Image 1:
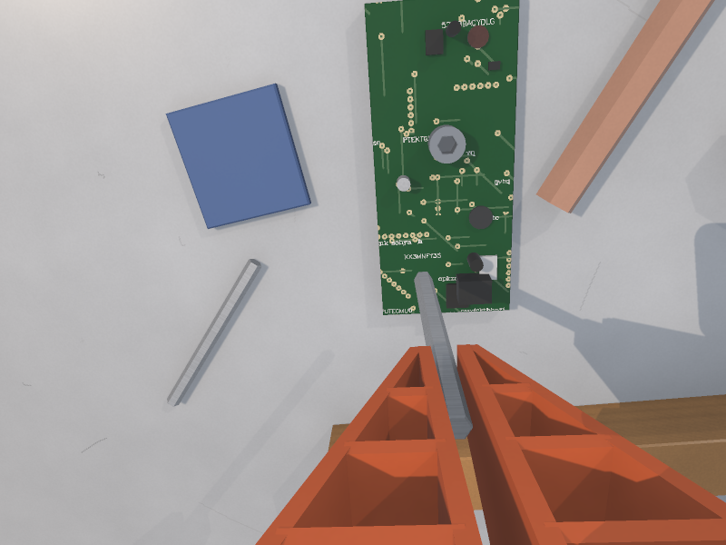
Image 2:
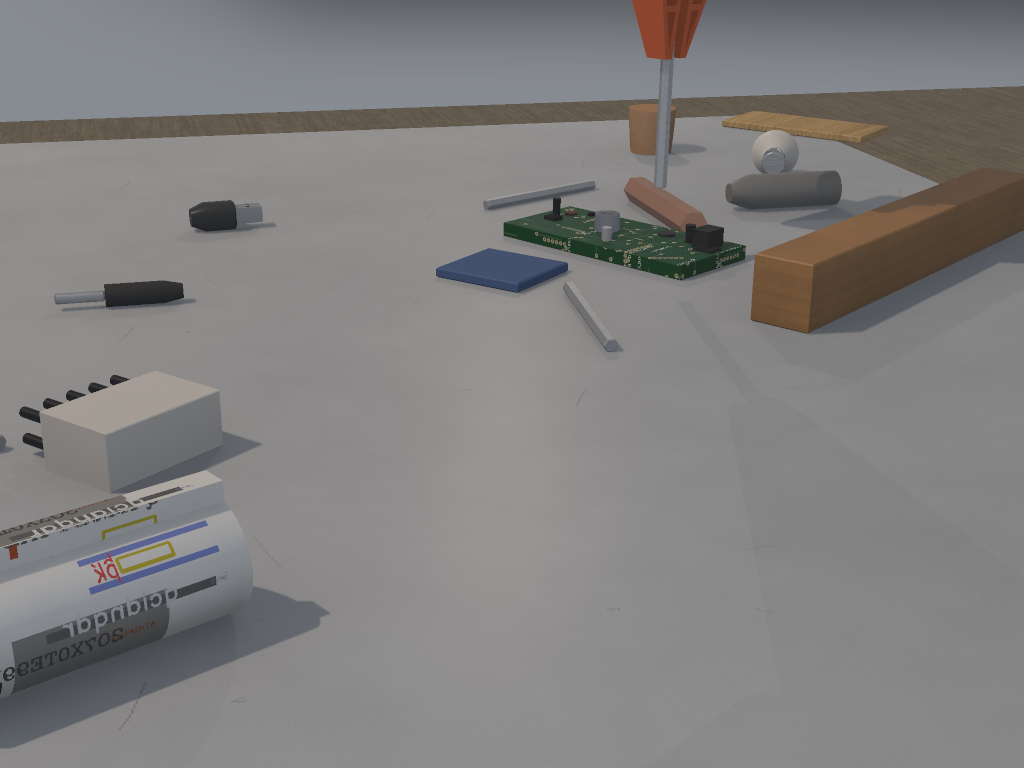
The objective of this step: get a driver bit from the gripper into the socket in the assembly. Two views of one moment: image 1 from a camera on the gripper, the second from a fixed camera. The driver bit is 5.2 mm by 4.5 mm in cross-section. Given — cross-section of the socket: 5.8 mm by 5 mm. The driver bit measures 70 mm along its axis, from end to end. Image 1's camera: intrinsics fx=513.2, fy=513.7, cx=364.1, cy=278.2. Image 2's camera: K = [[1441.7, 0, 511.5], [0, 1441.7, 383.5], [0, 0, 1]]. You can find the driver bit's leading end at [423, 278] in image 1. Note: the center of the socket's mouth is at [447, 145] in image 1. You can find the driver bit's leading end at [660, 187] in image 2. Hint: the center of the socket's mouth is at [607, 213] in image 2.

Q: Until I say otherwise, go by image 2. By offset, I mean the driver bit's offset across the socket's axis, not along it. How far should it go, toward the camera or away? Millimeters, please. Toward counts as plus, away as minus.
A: -29 mm

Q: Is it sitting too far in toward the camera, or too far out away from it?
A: Too far in toward the camera

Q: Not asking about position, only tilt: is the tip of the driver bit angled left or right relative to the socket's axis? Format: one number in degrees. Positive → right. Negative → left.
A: -1

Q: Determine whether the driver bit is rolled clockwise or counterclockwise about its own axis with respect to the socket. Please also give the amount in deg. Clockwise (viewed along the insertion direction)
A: 1° clockwise

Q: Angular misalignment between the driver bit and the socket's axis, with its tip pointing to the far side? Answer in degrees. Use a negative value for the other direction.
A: -1
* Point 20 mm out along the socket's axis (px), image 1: [454, 153]
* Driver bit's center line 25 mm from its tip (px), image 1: [431, 313]
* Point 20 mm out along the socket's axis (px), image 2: [608, 167]
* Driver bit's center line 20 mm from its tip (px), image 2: [662, 138]
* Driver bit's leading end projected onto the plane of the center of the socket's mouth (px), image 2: [658, 231]
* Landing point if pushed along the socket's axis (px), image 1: [420, 258]

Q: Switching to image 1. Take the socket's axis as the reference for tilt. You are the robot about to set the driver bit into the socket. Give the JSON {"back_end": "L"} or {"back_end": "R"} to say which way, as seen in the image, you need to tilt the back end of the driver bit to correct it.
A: {"back_end": "L"}

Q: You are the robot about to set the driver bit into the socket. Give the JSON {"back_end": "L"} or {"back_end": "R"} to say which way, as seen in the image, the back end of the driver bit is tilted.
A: {"back_end": "R"}
